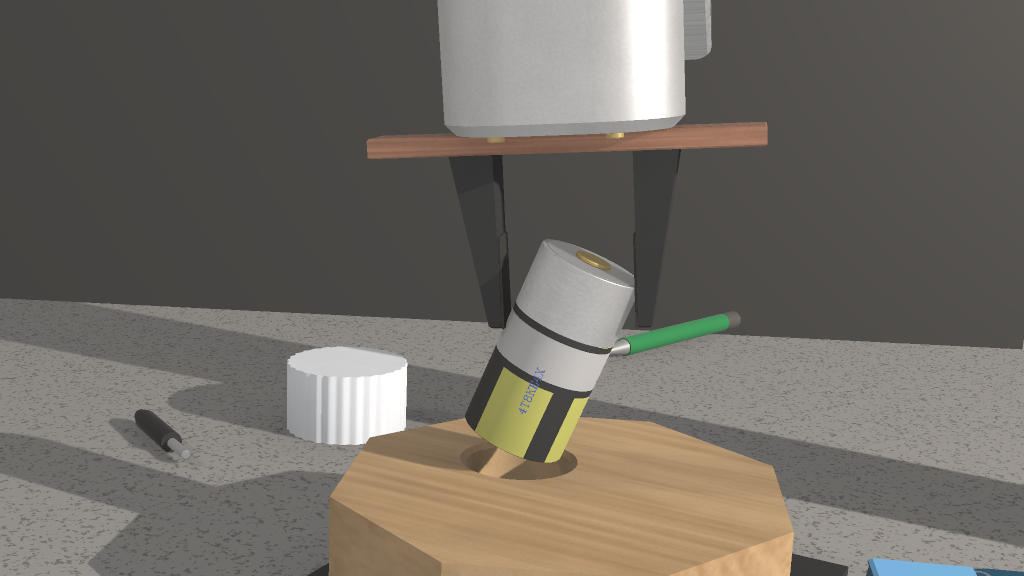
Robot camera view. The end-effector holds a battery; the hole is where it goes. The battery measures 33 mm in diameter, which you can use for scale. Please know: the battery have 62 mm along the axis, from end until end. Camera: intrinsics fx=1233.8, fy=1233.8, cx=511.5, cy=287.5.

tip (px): x=512, y=435
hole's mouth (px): x=518, y=459
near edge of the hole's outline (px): x=518, y=477
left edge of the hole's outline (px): x=465, y=456
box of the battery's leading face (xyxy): [464, 408, 560, 463]
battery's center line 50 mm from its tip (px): x=577, y=294
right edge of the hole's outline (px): x=572, y=461
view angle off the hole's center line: 71°
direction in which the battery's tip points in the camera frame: [-0.40, 0.89, 0.24]
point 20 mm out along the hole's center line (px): x=521, y=398
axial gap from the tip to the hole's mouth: 9 mm
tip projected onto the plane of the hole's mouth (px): x=511, y=462
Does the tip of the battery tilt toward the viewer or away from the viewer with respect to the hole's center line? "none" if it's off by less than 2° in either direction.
away
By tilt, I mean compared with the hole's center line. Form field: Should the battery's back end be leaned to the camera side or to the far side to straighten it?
The back end should be leaned 3° to the far side.
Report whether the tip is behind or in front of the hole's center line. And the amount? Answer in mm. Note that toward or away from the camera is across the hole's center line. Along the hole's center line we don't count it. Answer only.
in front, 4 mm
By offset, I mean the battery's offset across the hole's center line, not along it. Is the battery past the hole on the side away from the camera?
No
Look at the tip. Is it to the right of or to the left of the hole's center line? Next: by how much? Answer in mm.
left, 2 mm
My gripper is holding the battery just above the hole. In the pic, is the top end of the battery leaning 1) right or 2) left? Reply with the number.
1
